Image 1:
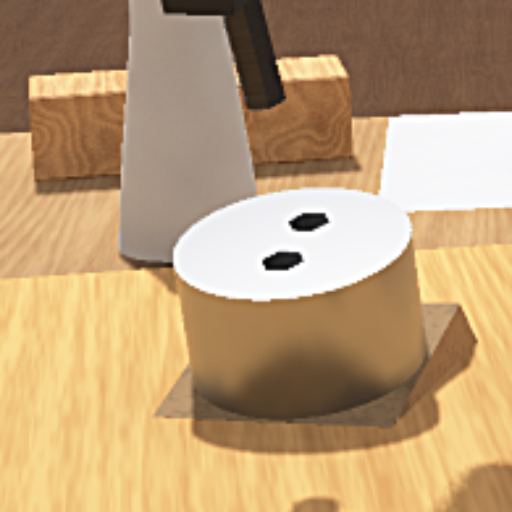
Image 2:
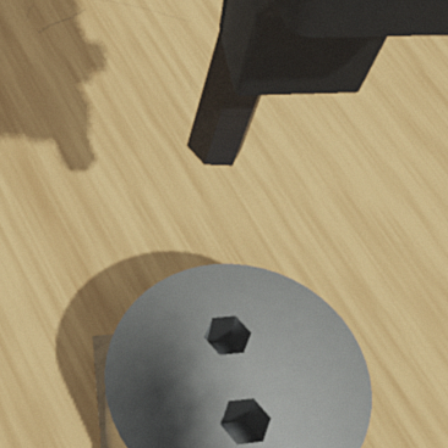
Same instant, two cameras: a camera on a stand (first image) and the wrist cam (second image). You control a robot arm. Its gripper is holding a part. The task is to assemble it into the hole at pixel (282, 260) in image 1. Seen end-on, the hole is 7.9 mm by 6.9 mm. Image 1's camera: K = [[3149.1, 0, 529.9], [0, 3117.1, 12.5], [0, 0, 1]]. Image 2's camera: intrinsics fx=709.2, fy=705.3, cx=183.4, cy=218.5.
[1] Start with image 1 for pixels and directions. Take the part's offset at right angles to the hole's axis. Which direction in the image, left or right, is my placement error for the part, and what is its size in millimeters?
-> Right, 1.2 mm
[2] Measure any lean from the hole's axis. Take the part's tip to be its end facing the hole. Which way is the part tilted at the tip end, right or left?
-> Right
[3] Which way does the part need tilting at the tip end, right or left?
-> Left
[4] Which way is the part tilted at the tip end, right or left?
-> Right
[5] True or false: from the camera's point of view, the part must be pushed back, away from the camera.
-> True
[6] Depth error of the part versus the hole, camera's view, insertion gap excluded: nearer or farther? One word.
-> nearer
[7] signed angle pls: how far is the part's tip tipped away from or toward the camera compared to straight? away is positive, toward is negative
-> -3°
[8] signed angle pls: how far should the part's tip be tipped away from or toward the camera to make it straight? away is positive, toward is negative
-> +3°
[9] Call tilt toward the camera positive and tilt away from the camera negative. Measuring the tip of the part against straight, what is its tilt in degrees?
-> +3°
